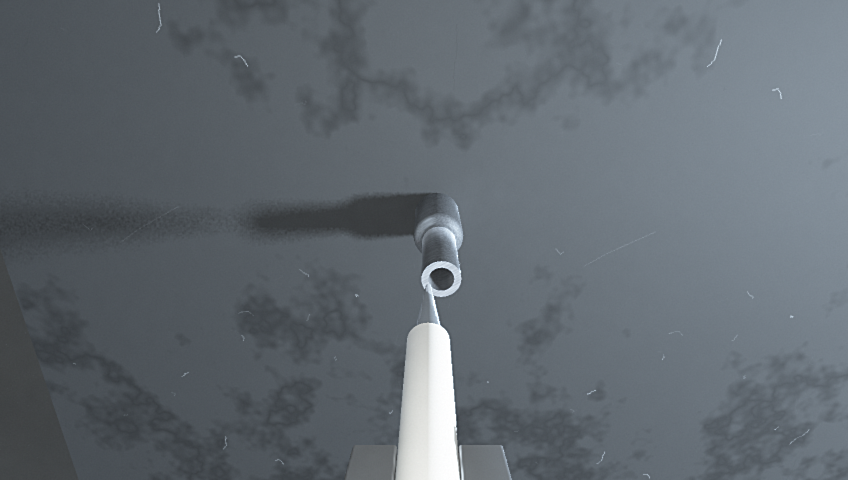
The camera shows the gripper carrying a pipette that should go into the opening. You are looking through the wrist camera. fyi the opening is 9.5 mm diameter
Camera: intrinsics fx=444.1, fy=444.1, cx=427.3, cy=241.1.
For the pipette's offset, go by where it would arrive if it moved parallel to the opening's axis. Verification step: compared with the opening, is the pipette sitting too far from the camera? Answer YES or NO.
NO
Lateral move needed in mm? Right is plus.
4.8 mm
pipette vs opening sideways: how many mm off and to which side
4.8 mm, left
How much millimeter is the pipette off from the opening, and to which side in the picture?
4.8 mm to the left
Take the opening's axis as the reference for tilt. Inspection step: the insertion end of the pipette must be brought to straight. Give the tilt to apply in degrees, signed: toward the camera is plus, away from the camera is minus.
3°
